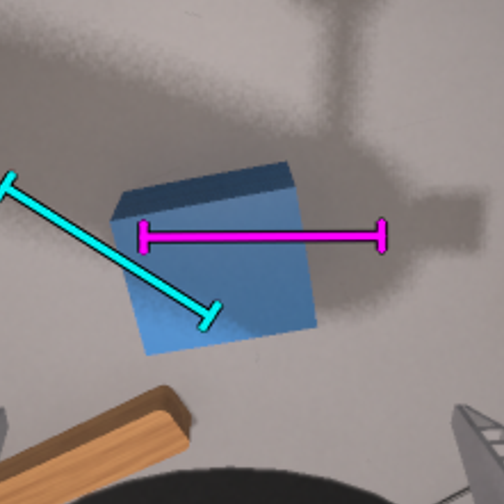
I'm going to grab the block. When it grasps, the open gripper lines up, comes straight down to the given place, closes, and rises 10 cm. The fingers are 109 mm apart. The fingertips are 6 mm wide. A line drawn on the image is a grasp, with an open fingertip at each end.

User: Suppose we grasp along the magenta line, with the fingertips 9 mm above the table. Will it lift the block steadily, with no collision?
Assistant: No
